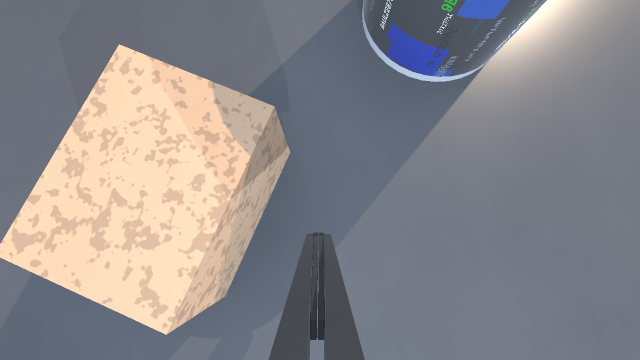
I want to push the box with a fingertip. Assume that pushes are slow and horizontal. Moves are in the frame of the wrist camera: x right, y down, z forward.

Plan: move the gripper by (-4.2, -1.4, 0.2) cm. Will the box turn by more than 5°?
No

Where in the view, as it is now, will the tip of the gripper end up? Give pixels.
(199, 199)

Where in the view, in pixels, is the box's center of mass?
(180, 190)
